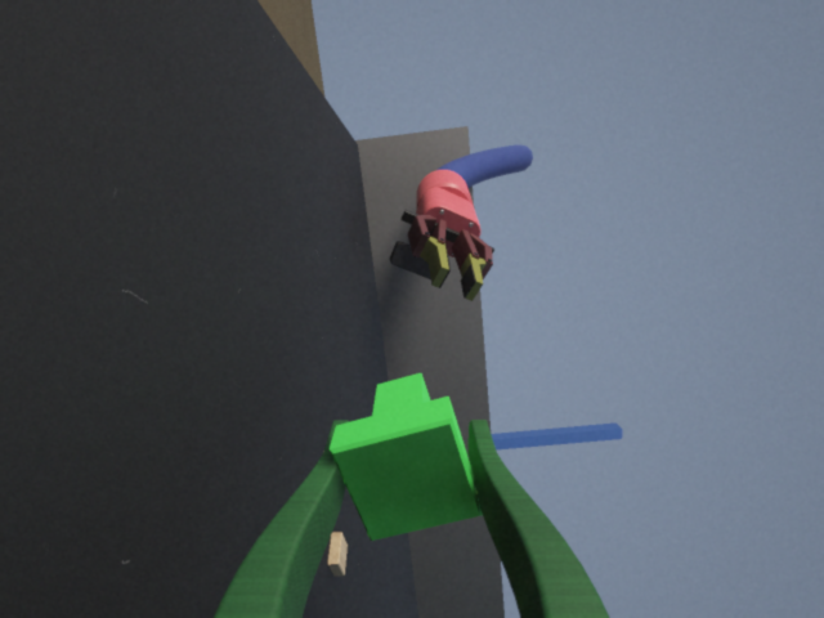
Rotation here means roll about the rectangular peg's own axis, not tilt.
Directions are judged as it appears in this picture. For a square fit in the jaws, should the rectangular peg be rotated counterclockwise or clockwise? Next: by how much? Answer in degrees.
Clockwise, 17°
